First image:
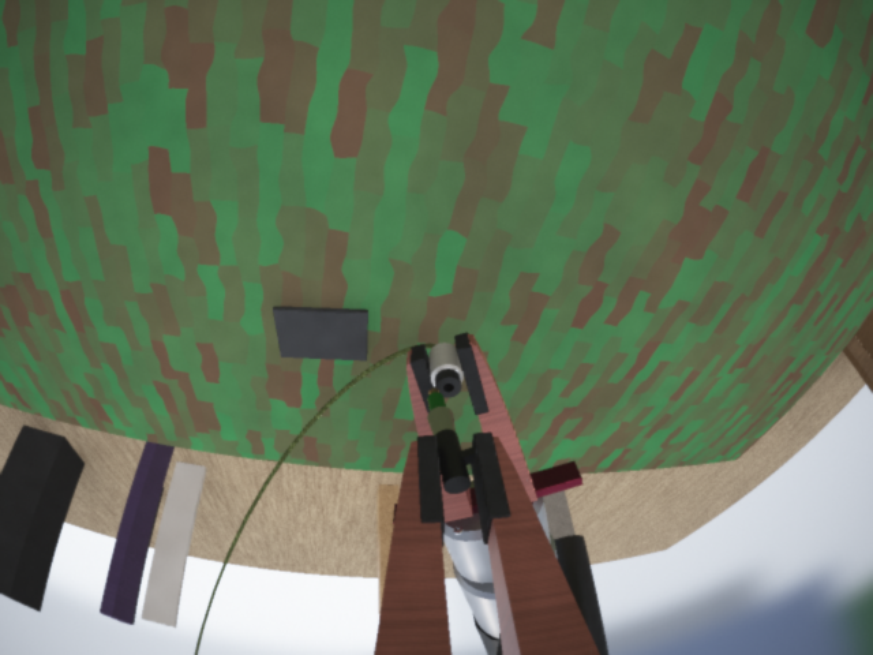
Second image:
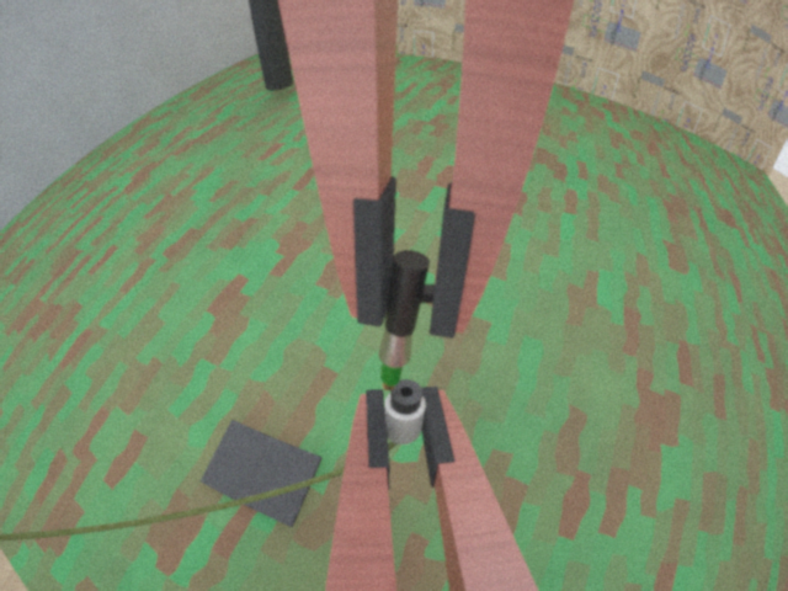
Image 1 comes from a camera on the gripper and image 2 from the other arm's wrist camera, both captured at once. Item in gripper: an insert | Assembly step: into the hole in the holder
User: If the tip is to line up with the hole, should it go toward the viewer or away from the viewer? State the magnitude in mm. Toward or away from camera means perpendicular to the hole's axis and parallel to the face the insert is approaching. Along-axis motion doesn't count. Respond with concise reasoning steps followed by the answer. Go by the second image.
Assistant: The second image: tip at [388, 386], hole at [406, 391]
The first image: tip at [434, 391], hole at [448, 387]
Let g be the gap along the axis, d the offset away from the second image's camera, and s the offset to the right in the second image
s ≈ -5.9 mm
In the second image it looks 1.2 mm out along the axis: 0.61 g + 0.79 d + 0.03 s = 1.2
In the first image it looks 0.7 mm out along the axis: 0.62 g - 0.78 d = 0.7
Solving: g = 1.7 mm, d = 0.4 mm
Answer: Toward, 0.4 mm
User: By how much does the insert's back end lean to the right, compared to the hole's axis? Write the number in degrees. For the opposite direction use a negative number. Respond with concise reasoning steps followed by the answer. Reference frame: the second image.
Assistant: Tip at [388, 386]
30 mm back along its center line: [401, 316]
If it were straight, that would be at [391, 316]
The difference has a component of 10.4 px to the right
At about 3.78 px/mm, that's 10.4 / 3.78 = 2.8 mm
Its back end leans asin(2.8 / 30) = 5° that way, so its tip points to the left
Answer: 5
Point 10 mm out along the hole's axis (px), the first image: [451, 404]
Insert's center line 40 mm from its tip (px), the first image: [452, 466]
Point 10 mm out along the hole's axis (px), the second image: [408, 371]
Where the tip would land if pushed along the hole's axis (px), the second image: [388, 389]
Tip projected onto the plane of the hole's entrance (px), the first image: [433, 389]
